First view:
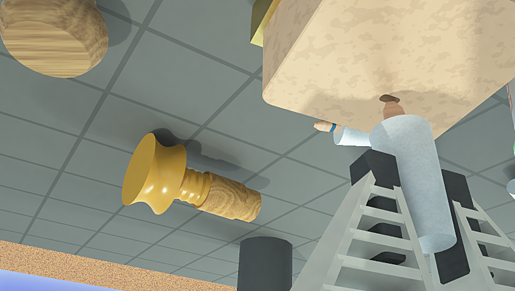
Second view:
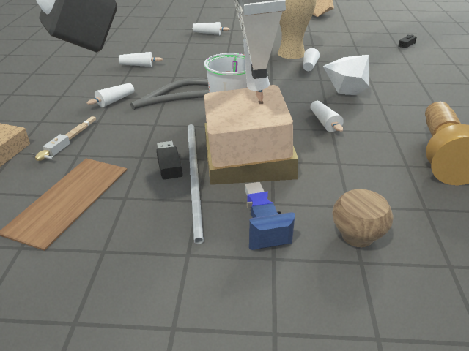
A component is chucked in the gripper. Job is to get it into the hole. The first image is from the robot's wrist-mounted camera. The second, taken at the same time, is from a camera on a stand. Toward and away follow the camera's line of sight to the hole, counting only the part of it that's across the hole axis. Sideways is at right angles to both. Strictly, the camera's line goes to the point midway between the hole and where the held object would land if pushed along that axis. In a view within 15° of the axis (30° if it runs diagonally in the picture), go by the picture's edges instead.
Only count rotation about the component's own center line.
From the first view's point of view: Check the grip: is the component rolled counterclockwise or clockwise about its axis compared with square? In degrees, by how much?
counterclockwise, 32 degrees
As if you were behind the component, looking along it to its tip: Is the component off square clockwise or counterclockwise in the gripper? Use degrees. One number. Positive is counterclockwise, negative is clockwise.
32
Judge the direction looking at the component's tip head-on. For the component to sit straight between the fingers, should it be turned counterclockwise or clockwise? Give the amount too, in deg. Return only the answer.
counterclockwise, 32 degrees
